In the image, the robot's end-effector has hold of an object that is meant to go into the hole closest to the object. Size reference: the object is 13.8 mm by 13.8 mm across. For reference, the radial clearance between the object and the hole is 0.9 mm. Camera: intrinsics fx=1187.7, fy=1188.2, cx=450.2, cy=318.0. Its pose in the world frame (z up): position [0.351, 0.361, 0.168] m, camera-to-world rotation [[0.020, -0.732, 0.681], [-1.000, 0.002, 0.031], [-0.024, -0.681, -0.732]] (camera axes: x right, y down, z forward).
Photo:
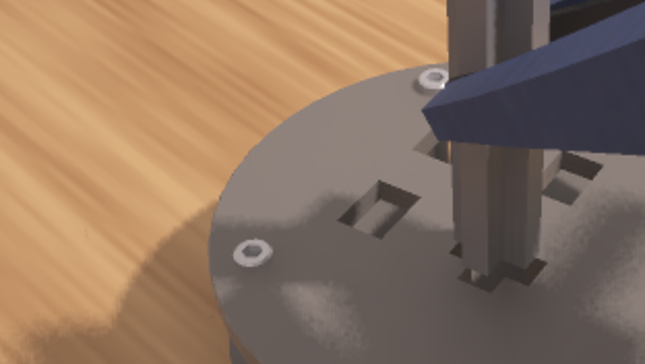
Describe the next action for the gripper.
It's lined up and straight, so push it straight in.
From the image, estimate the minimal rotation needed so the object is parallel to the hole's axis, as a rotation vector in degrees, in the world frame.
[0, 0, 0]
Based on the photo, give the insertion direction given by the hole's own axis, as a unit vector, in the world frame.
[0.00, 0.00, -1.00]
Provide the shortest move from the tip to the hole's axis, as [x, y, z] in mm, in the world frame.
[0.5, -0.3, 0.0]
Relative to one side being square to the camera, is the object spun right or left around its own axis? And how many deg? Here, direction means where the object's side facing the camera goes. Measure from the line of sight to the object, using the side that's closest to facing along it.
30.4 degrees left
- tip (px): (496, 245)
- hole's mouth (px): (498, 257)
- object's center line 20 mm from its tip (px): (496, 151)
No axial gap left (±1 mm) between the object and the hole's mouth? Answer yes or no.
no
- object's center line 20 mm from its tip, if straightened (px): (496, 151)
